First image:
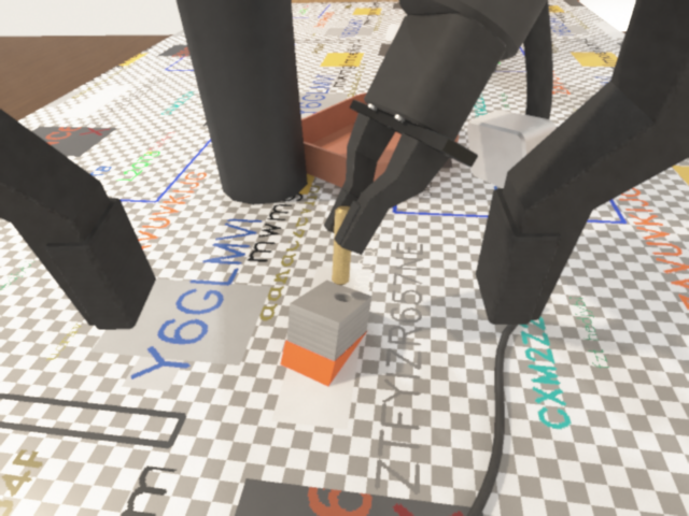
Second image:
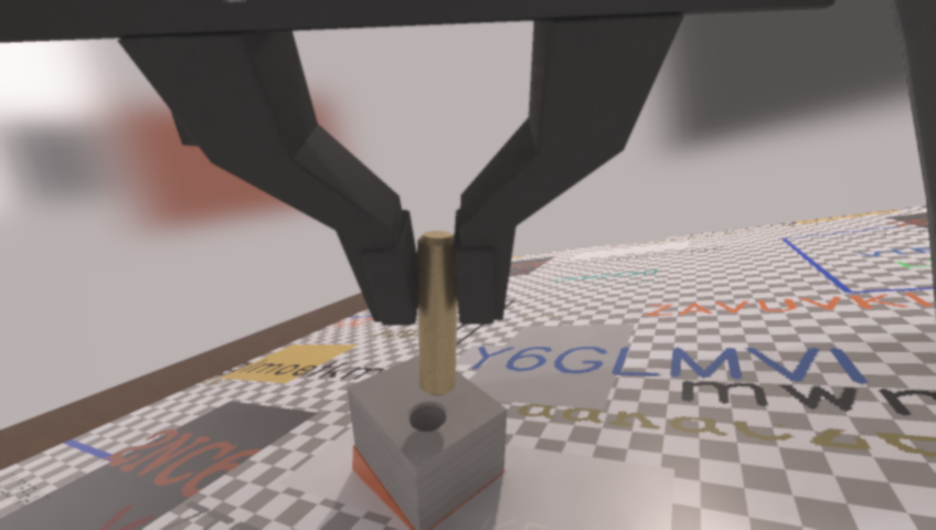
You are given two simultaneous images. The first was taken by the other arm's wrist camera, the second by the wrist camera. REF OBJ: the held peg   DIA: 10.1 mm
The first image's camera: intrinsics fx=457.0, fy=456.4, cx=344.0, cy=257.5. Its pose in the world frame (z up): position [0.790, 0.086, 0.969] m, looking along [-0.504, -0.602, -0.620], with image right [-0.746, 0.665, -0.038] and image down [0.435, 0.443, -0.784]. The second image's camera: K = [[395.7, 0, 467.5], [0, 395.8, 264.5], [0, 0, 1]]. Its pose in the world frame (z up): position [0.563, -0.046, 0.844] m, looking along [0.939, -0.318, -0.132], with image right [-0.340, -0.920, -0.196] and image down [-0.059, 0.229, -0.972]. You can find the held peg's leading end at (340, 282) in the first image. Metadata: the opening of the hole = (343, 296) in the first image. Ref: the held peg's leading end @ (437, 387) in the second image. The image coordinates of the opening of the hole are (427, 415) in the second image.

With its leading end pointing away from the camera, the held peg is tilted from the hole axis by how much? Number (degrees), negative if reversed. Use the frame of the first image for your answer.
0
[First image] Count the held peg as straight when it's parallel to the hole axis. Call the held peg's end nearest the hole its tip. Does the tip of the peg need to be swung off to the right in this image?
No.
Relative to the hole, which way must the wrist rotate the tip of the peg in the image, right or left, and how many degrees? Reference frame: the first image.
Left, 3 degrees
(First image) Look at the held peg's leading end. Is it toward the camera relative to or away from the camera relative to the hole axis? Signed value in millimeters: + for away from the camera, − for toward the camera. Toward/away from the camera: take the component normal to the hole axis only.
1.7
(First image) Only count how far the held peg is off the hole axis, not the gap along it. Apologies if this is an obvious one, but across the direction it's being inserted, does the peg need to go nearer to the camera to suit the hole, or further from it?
nearer
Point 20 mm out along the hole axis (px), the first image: (348, 265)
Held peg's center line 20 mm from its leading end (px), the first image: (342, 249)
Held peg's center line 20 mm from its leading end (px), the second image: (437, 322)
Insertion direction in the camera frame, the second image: [0.00, 0.93, 0.37]
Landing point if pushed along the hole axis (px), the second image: (438, 410)
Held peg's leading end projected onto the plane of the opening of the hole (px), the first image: (338, 294)
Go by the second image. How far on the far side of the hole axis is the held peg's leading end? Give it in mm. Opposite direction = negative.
1.8
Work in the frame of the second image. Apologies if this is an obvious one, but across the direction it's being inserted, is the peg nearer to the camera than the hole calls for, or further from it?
further
